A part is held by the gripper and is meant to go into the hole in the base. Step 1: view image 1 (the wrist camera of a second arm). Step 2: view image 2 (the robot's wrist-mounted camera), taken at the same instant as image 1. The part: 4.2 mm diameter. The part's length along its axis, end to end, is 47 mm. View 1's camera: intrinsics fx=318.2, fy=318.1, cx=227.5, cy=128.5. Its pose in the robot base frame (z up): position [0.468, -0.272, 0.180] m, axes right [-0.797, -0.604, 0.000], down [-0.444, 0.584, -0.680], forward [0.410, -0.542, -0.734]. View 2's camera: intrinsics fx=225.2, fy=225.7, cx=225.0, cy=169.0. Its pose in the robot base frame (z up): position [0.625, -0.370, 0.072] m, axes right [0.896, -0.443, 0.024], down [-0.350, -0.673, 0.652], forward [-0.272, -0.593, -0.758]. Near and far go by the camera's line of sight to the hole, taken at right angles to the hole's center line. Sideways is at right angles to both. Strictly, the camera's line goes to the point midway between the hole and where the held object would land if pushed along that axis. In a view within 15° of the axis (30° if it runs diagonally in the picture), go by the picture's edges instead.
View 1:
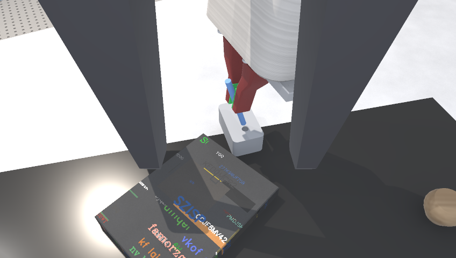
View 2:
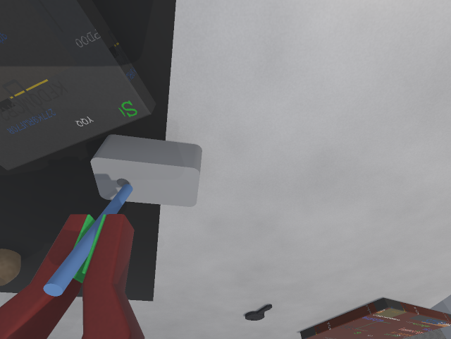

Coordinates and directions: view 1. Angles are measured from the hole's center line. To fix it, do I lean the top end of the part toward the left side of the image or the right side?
Right side
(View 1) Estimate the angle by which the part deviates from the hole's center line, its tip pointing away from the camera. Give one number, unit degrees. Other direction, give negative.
8
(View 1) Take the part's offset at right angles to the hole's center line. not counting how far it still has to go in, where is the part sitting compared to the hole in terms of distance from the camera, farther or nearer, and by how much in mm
farther, 2.6 mm
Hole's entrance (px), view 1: [245, 128]
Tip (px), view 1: [243, 123]
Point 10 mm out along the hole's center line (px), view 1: [245, 119]
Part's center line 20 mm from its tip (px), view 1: [237, 107]
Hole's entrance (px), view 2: [122, 182]
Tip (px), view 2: [127, 188]
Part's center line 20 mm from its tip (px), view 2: [106, 217]
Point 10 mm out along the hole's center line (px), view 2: [114, 200]
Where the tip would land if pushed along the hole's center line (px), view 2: [130, 182]
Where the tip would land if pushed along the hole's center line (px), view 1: [243, 126]
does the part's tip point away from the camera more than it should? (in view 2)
yes
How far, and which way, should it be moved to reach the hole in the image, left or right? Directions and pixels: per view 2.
2.6 mm left
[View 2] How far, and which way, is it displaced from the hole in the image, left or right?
2.6 mm right
